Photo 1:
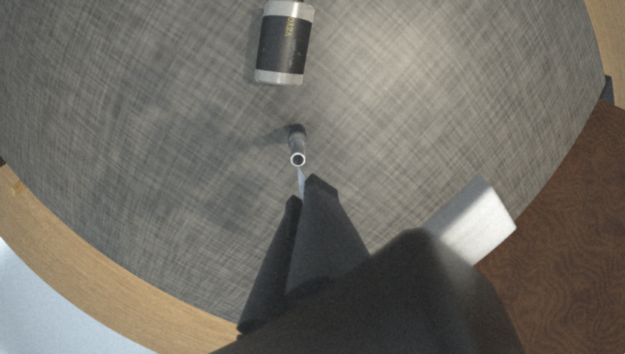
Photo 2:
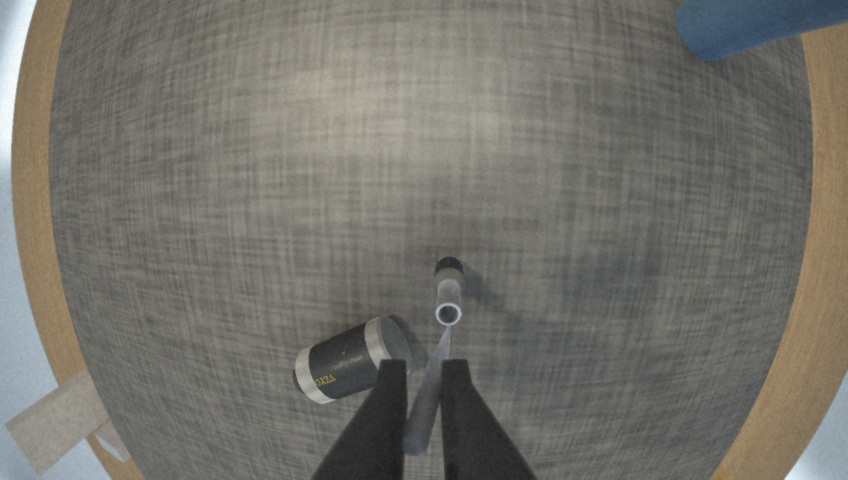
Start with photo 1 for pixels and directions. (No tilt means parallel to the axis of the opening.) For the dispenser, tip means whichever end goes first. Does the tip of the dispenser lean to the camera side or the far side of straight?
It leans to the far side, by 3°.

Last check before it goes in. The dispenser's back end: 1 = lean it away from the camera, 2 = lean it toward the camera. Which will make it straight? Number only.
1

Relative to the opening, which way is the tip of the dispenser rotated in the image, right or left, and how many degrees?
Left, 6 degrees

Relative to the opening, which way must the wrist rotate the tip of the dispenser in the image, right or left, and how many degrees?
Right, 6 degrees

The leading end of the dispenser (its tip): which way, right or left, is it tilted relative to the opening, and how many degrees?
Left, 6°
